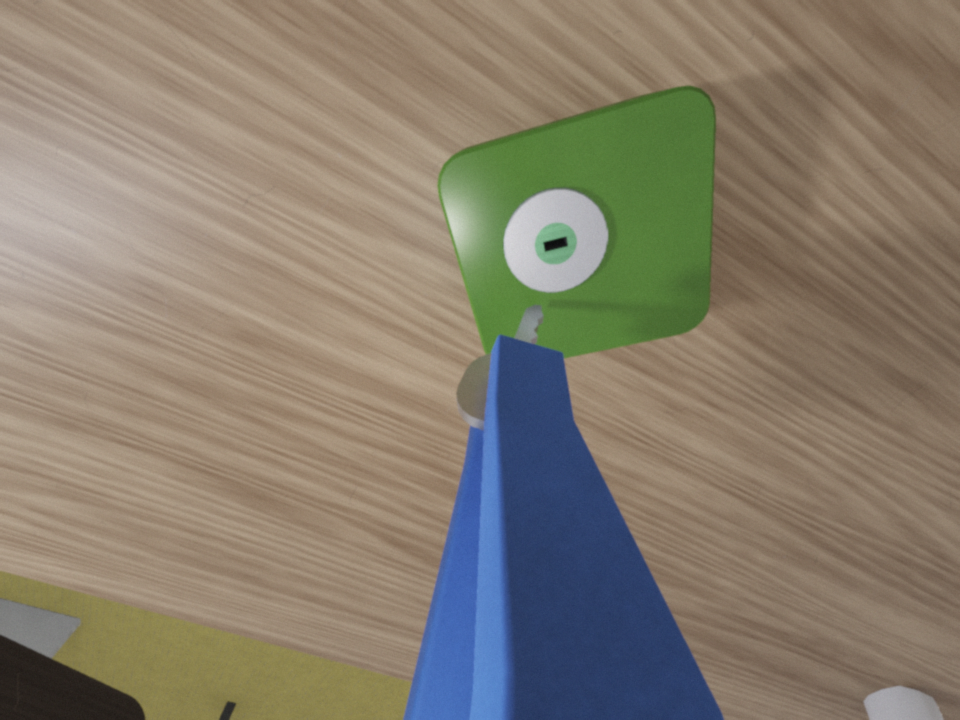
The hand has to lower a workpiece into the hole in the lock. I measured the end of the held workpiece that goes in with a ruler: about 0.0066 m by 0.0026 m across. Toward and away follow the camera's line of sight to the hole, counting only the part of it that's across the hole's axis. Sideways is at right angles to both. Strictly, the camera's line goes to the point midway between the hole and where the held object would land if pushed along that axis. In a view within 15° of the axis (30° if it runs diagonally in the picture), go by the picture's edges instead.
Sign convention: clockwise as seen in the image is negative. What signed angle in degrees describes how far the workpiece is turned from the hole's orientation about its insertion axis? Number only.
-15
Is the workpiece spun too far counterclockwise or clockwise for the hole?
Clockwise
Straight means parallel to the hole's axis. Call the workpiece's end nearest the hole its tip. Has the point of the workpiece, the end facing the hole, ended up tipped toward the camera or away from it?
Toward the camera
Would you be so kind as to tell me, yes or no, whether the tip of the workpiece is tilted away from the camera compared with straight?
No
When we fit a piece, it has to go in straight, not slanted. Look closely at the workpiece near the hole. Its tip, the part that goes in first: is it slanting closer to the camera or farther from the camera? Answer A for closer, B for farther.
A
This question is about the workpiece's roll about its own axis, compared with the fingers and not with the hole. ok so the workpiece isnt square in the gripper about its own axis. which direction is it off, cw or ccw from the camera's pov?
ccw
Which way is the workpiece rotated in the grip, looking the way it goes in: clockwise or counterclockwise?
counterclockwise
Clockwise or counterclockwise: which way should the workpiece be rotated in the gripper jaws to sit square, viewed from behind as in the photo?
Clockwise
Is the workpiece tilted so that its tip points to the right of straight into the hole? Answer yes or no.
yes
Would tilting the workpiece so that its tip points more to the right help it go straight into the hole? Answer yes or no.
no
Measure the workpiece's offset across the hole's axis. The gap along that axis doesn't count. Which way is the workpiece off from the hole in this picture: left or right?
left
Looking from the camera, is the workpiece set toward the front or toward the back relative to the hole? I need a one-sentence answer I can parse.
It is set toward the back.
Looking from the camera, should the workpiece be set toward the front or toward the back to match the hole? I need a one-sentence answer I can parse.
It should be set toward the front.
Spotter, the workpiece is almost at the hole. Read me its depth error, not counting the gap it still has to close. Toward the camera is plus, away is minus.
-17.1 mm
